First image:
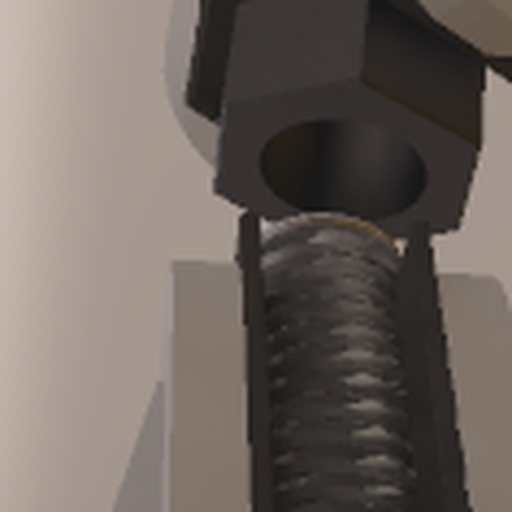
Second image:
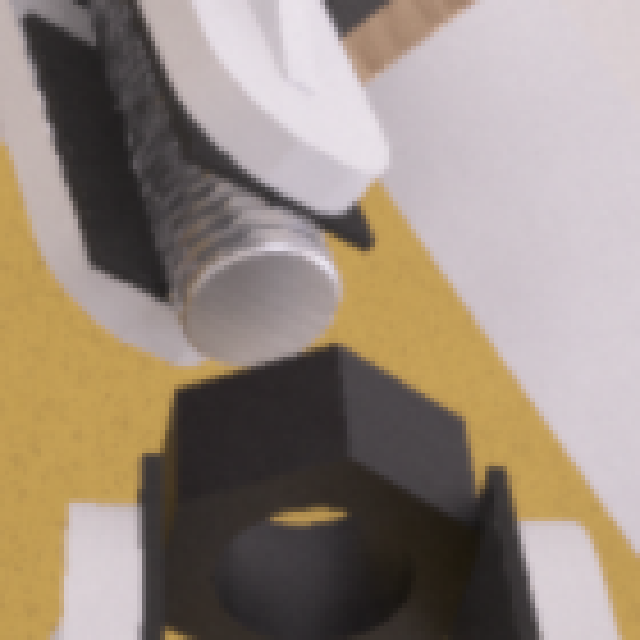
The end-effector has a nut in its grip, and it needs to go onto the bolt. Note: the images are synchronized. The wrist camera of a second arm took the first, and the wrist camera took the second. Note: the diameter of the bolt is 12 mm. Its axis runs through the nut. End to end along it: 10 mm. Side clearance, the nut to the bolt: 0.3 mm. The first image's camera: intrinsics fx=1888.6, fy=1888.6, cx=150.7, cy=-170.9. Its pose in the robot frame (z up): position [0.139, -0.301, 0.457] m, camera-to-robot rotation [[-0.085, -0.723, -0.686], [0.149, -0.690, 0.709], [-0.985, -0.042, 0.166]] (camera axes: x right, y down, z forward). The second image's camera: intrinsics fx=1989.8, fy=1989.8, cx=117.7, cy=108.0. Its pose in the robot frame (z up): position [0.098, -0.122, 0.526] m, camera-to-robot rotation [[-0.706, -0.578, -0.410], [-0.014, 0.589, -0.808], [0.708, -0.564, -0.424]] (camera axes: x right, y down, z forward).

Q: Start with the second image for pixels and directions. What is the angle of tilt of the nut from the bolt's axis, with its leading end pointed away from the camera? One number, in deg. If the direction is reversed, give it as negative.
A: 4
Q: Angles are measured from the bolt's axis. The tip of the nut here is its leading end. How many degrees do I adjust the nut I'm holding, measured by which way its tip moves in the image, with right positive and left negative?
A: -10°
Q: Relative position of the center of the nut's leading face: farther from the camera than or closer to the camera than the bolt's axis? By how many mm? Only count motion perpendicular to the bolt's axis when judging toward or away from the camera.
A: Farther, 2.9 mm
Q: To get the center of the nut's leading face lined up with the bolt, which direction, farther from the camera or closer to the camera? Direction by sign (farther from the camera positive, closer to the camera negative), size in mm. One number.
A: -2.9
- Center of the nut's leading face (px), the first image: (342,172)
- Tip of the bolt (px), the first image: (321,268)
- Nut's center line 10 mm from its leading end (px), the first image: (353,69)
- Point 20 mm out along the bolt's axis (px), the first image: (313,72)
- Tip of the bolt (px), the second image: (262,310)
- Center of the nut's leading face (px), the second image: (303,458)
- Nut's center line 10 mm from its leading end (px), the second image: (314,576)
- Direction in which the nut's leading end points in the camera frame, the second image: [0.01, -0.60, 0.80]
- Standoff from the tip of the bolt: 11.5 mm
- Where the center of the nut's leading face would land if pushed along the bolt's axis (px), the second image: (263,340)
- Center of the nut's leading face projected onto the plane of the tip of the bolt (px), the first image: (349,290)
